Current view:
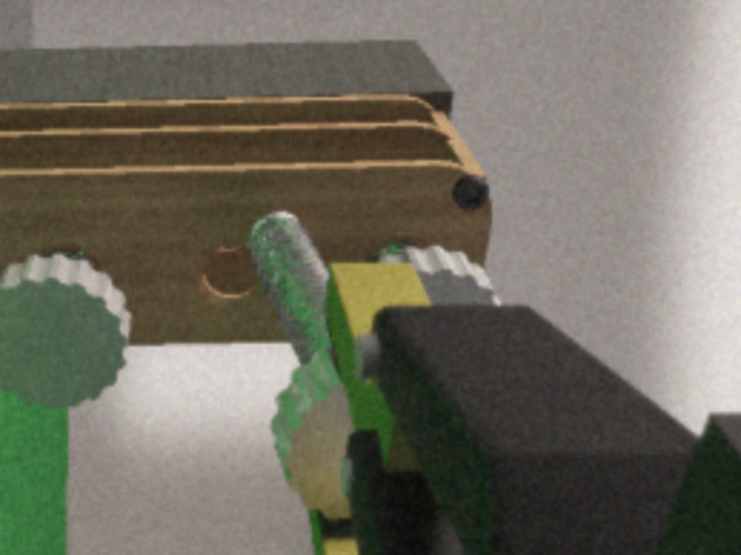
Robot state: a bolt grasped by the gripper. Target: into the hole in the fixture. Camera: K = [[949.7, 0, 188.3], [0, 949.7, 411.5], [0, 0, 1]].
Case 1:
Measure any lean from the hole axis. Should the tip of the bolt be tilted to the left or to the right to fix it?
The tip should be tilted to the right.
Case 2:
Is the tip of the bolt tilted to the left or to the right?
The tip is tilted to the left.
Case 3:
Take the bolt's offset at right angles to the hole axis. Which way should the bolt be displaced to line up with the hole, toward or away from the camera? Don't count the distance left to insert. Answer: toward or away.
away
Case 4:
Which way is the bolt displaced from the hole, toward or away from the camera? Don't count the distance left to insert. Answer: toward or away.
toward
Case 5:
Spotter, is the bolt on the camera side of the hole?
Yes
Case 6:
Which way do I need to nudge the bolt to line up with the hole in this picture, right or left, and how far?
Left, 9.6 mm
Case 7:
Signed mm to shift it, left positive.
9.6 mm
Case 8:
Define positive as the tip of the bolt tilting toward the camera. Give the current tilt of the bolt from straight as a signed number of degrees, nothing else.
3
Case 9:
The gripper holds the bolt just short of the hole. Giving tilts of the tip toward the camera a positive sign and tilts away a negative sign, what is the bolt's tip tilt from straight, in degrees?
+3°
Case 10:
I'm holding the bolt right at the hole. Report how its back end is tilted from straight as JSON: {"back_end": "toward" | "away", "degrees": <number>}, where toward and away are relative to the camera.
{"back_end": "away", "degrees": 3}
